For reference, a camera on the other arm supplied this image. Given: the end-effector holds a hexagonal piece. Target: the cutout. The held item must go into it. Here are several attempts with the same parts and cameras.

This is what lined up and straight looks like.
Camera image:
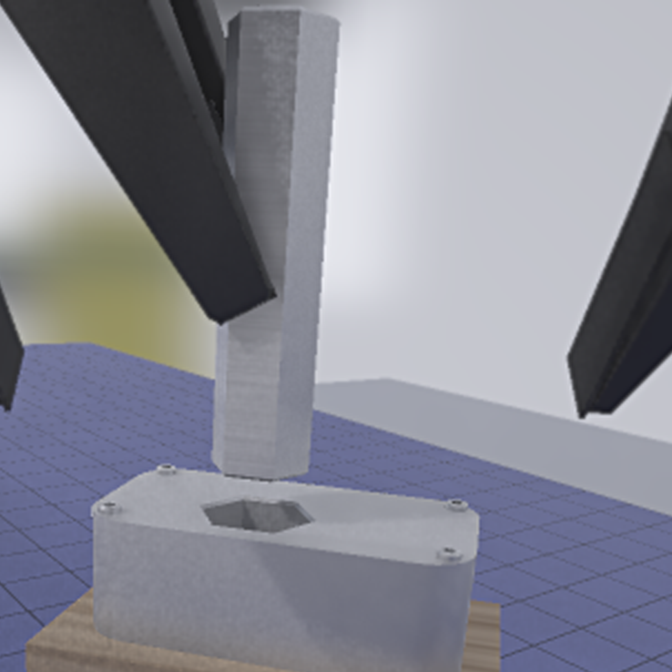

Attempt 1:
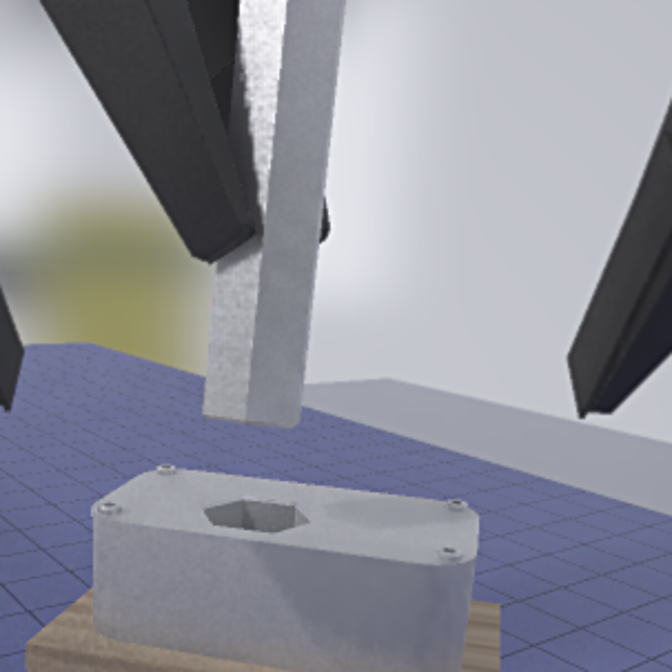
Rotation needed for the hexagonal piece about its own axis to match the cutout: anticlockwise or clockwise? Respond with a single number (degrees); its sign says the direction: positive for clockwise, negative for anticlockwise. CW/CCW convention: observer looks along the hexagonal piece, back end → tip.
-23
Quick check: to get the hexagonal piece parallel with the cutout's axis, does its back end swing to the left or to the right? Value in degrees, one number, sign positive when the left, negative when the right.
3
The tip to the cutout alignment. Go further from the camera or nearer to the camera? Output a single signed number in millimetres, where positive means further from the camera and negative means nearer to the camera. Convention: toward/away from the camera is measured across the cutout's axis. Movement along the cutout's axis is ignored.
7
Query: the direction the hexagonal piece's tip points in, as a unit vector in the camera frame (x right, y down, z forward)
[-0.10, 0.98, 0.16]

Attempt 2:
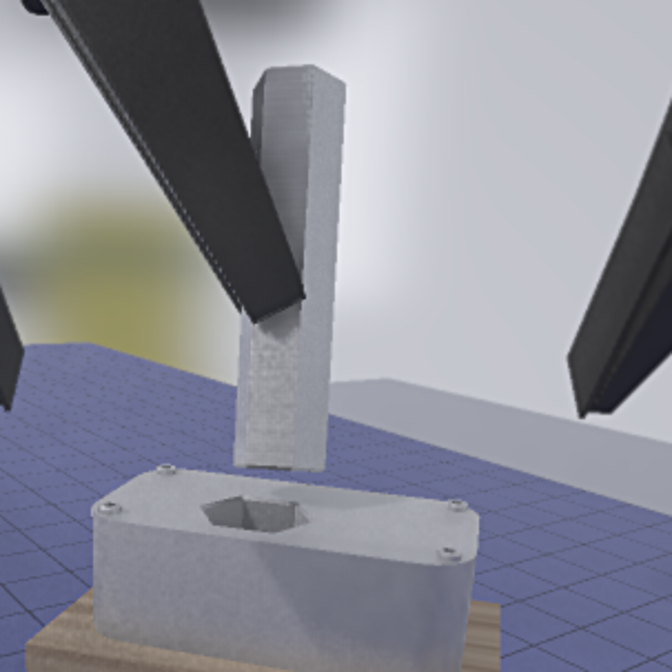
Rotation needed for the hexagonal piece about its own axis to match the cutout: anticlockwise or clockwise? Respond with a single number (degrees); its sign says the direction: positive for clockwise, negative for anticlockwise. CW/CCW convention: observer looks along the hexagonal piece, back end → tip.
-1
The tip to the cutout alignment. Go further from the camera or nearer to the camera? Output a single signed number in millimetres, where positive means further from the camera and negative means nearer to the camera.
-11
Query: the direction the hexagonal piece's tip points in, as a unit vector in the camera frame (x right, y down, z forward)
[-0.05, 1.00, 0.05]

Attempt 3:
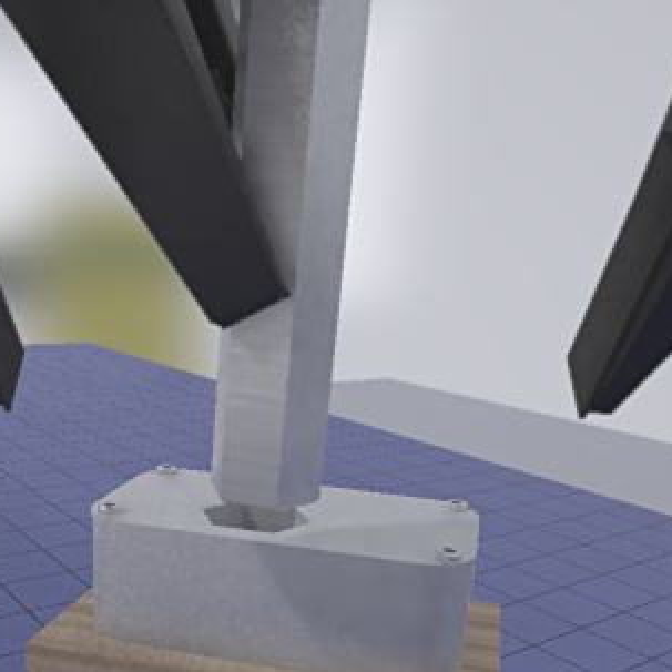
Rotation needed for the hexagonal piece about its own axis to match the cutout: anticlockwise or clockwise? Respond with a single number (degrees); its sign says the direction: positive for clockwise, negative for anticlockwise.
-4
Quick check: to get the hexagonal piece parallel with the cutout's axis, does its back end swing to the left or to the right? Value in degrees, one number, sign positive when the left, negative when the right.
1
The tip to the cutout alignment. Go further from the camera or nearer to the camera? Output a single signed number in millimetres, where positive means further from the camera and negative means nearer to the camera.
25
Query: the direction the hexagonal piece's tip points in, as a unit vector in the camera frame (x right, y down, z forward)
[-0.08, 0.94, 0.32]

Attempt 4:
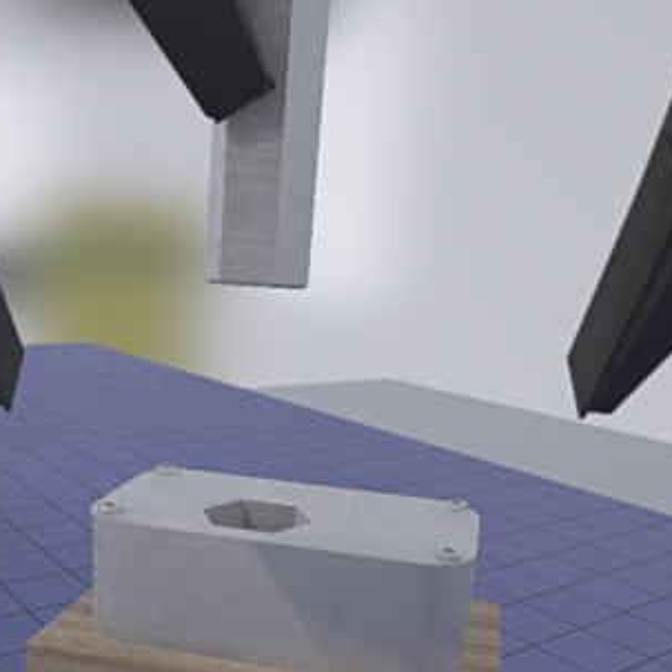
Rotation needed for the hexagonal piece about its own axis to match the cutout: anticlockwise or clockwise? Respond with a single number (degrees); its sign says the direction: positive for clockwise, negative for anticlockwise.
3
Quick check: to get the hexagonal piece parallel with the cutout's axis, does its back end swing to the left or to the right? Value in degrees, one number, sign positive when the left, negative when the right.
1
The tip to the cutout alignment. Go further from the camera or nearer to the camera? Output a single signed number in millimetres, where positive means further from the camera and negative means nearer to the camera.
-1
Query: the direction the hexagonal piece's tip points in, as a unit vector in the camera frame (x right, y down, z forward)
[-0.07, 0.96, 0.26]
